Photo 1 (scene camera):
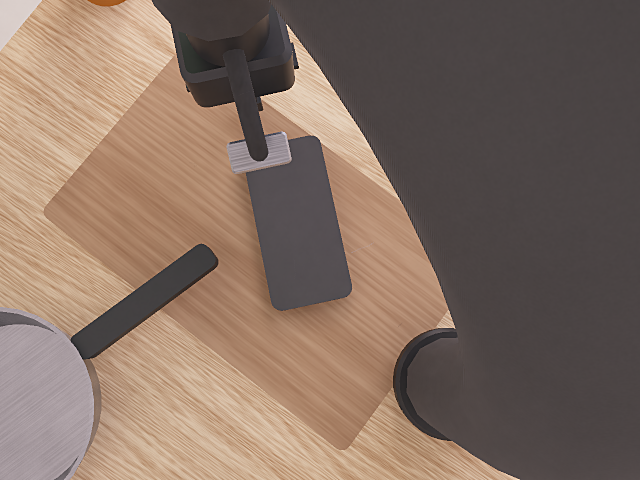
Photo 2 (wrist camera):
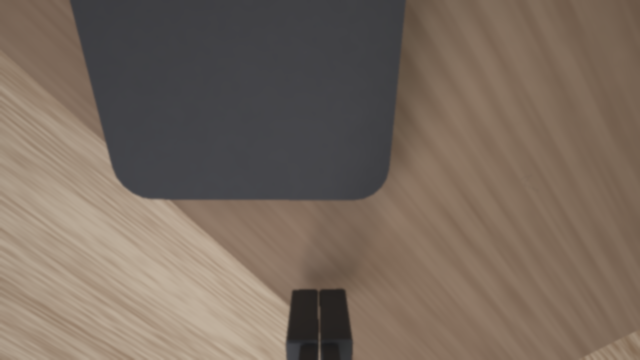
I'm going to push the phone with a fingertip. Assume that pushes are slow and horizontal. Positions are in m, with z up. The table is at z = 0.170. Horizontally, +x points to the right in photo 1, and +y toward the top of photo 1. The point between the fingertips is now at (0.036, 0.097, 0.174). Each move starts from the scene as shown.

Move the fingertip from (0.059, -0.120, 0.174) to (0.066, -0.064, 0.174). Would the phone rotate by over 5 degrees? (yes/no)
no

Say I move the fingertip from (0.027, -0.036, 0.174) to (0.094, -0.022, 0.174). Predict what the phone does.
It slides, and turns counterclockwise by about 35° (seen from above).

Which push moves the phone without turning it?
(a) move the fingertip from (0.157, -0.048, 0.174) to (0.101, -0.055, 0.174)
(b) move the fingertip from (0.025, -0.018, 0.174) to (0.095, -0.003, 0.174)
(b)

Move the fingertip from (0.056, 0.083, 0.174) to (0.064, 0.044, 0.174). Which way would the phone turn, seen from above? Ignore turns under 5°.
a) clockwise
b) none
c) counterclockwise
b

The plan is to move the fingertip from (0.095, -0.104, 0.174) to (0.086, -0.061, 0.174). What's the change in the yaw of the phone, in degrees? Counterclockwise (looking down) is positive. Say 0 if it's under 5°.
0

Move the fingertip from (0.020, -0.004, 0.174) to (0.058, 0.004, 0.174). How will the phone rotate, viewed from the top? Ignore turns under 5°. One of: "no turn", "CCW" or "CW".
CW

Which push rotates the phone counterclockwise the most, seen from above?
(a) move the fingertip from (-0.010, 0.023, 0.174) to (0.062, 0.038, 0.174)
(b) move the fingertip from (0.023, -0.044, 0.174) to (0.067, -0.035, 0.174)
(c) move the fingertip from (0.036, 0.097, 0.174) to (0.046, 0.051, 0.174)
(b)

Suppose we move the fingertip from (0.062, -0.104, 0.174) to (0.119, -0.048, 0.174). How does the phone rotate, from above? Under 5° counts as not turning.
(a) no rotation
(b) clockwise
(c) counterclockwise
c

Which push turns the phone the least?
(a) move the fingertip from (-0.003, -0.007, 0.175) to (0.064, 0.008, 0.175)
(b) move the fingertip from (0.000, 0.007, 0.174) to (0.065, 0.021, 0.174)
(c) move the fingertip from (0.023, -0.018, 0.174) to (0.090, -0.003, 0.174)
(c)
